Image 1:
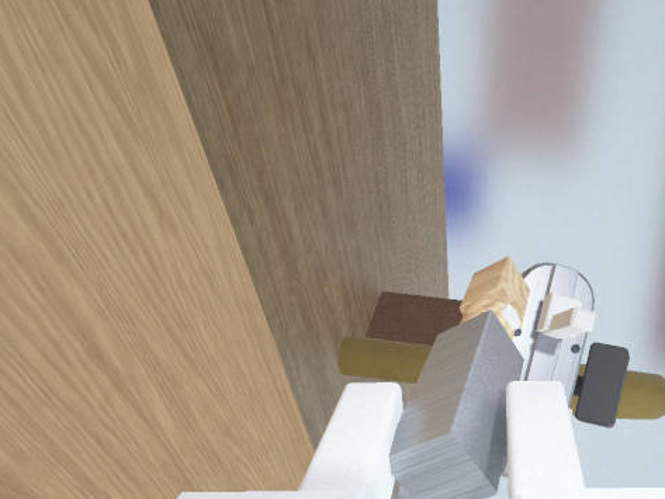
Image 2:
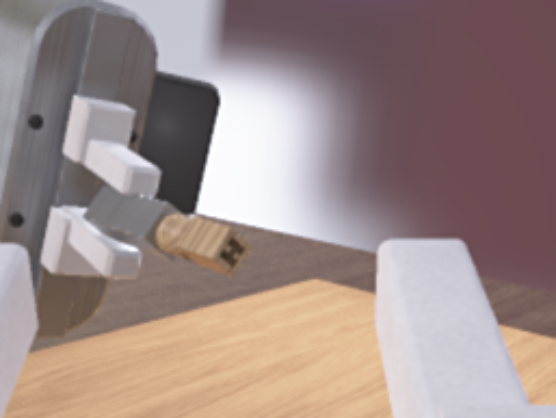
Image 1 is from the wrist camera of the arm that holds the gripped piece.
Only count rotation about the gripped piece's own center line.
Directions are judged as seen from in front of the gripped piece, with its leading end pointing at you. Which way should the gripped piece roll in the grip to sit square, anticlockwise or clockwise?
Anticlockwise

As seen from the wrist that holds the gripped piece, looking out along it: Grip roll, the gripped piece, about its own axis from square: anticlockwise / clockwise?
Anticlockwise

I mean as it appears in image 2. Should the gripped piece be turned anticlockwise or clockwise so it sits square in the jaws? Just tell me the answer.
Anticlockwise
